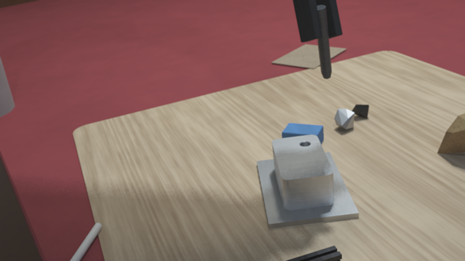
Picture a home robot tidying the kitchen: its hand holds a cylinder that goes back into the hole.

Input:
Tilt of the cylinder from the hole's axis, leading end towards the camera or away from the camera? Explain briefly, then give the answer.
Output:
If it were straight, the cylinder would be seen about 70° from end-on
It's seen about 59° from end-on
Its upper end leans 70 - 59 = 11° towards the camera, so its leading end points away from the camera
Final answer: Away
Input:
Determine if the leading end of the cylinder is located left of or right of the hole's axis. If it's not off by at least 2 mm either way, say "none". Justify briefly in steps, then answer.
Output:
Leading end at (327, 77), hole at (305, 143)
Gap along the axis ≈ 65.7 mm
Pushed straight in, it lands at (329, 155)
Its miss has a component of 24.2 px right
Scale that way ≈ 1.25 px/mm
Offset = 24.2 / 1.25 = 19.4 mm
Final answer: Right
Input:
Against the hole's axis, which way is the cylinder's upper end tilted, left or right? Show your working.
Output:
Leading end at (327, 77)
50 mm back along its center line: (320, 13)
If it were straight, that would be at (324, 9)
The difference has a component of 4.5 px left
At about 1.49 px/mm, that's 4.5 / 1.49 = 3.0 mm
Its upper end leans asin(3.0 / 50) = 3° that way, so its leading end points right
Final answer: Left
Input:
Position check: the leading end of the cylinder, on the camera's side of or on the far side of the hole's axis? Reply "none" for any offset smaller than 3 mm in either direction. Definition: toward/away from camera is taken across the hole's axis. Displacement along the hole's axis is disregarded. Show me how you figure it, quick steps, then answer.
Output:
Leading end at (327, 77), hole at (305, 143)
Gap along the axis ≈ 65.7 mm
Pushed straight in, it lands at (329, 155)
Its miss has a component of 12.3 px towards the camera
Scale that way ≈ 0.59 px/mm
Offset = 12.3 / 0.59 = 20.8 mm
Final answer: Camera's side
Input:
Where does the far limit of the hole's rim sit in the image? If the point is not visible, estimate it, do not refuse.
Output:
(305, 141)
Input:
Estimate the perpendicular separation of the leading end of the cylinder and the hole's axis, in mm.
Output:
28.6 mm
